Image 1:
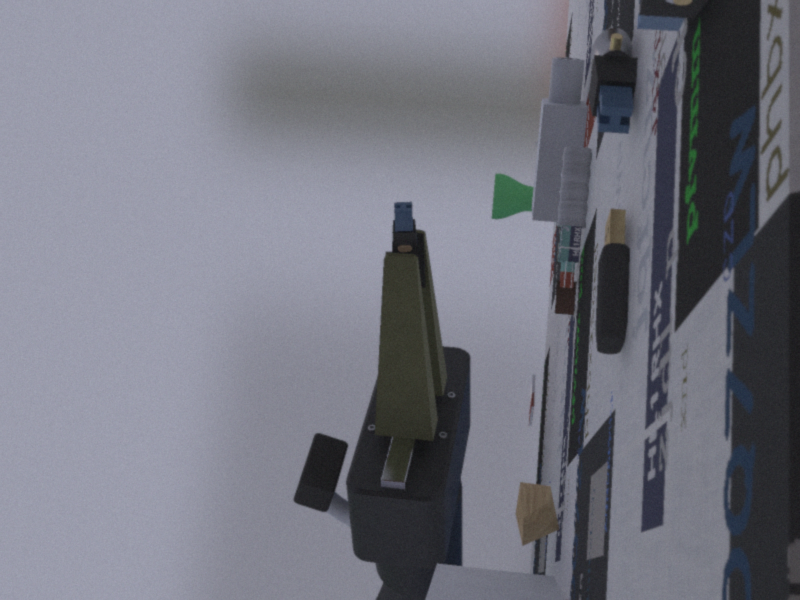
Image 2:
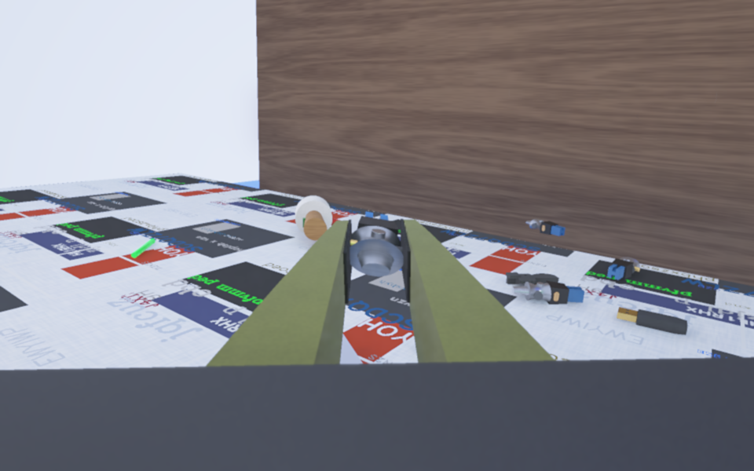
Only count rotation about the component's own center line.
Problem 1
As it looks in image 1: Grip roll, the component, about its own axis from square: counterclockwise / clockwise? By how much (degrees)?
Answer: 11° counterclockwise
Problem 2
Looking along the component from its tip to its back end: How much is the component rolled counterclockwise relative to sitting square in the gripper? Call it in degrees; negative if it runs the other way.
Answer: +11
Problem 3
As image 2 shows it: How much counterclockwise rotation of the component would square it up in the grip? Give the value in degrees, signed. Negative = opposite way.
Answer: +11
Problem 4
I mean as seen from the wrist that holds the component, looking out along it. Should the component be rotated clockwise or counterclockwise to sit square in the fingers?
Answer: Counterclockwise
